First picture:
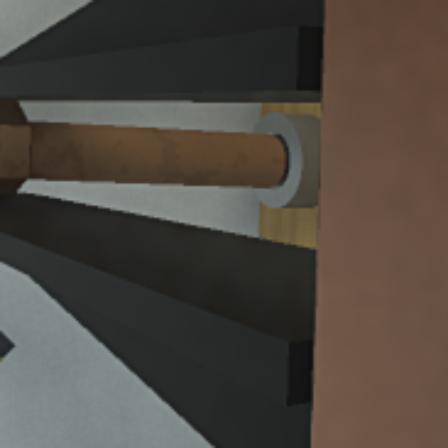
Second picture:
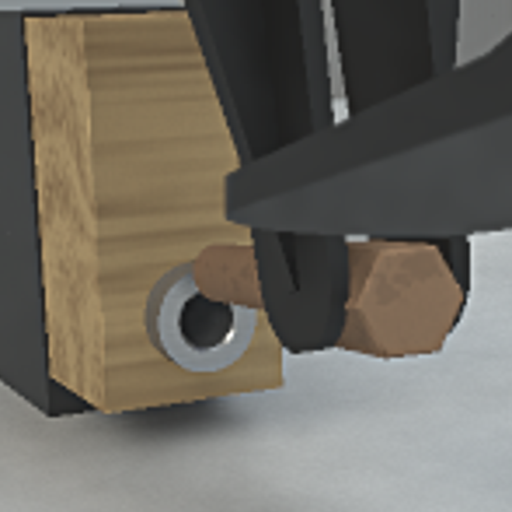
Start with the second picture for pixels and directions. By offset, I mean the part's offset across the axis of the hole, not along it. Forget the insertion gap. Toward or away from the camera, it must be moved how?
Away from the camera

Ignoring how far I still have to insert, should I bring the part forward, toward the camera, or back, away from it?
I should bring it back.

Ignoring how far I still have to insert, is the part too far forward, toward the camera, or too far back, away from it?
It's too far forward.

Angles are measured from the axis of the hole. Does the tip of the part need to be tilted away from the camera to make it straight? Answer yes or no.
no

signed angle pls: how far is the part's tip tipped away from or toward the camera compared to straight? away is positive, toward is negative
+4.3°

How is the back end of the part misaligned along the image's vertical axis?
Tilted up

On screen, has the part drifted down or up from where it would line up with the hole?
Up

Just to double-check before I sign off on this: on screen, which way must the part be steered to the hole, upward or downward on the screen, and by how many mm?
Downward, 8 mm
